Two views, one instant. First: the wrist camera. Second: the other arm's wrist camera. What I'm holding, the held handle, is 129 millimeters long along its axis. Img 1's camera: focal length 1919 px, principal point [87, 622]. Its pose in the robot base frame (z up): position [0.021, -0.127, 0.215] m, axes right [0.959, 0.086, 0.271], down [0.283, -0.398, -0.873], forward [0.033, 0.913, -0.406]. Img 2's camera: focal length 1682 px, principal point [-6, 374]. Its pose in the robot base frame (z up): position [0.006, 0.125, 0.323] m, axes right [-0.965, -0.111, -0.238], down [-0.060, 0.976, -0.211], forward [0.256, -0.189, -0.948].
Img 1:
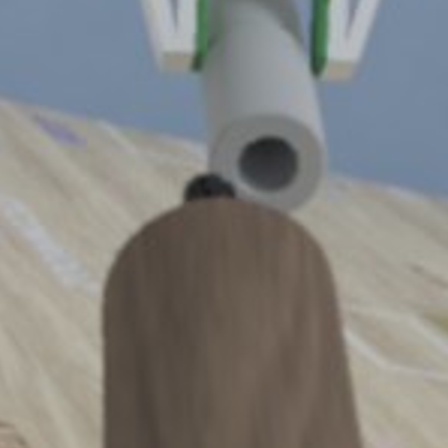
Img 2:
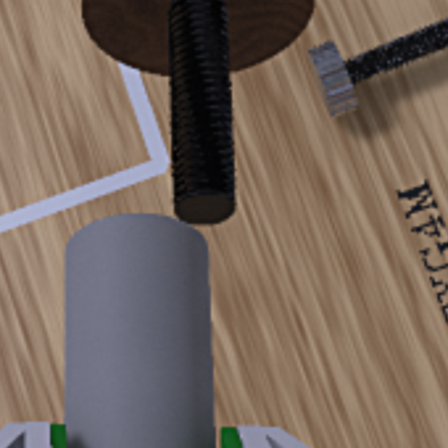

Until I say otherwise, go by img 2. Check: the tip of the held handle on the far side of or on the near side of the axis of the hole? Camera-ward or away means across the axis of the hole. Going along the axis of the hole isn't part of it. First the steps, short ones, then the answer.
Img 2: leading end at [204, 210], hole at [136, 248]
Img 1: leading end at [209, 196], hole at [267, 166]
Let g be the gap along the axis, d the offset away from img 2's camera, and s the offset to the right in img 2
s ≈ 6.3 mm
In img 2 it looks 3.3 mm out along the axis: 0.86 g - 0.51 d + 0.01 s = 3.3
In img 1 it looks 2.0 mm out along the axis: 0.44 g + 0.85 d - 0.3 s = 2.0
Solving: g = 5.0 mm, d = 2.0 mm
Final answer: far side
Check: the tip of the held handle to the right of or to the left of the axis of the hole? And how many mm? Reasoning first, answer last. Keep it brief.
Leading end at [204, 210], hole at [136, 248]
Gap along the axis ≈ 5.0 mm
Pushed straight in, it lands at [206, 257]
Its miss has a component of 69.7 px right
Scale that way ≈ 11.13 px/mm
Offset = 69.7 / 11.13 = 6.3 mm
Final answer: right, 6.3 mm
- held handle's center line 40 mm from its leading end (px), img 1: [227, 398]
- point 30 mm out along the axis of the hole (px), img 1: [287, 304]
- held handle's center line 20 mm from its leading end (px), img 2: [198, 34]
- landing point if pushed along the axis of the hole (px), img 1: [207, 175]
